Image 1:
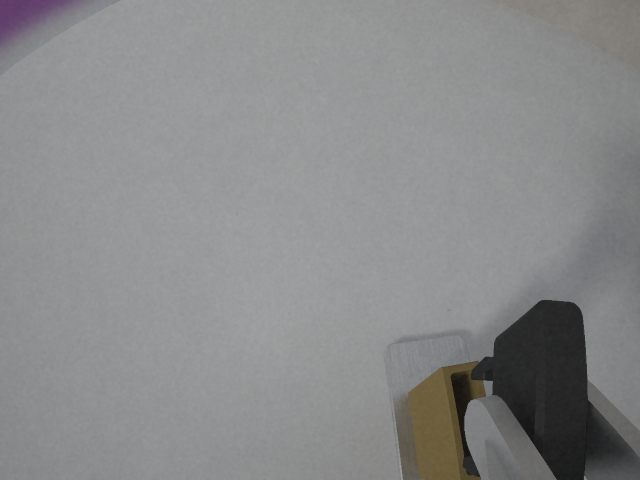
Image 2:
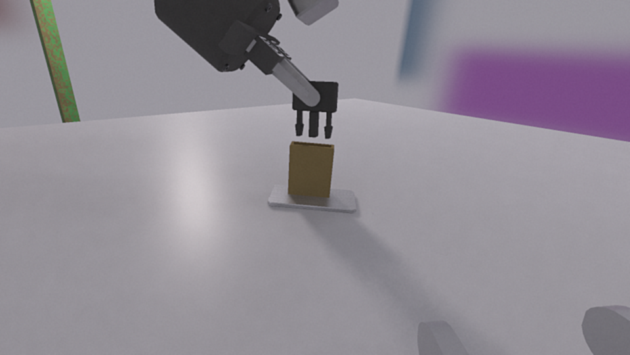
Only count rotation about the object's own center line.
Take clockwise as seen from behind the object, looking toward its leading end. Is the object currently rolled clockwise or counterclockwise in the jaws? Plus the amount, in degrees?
clockwise, 14.8°

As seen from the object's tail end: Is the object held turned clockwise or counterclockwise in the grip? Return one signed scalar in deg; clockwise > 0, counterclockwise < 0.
14.8
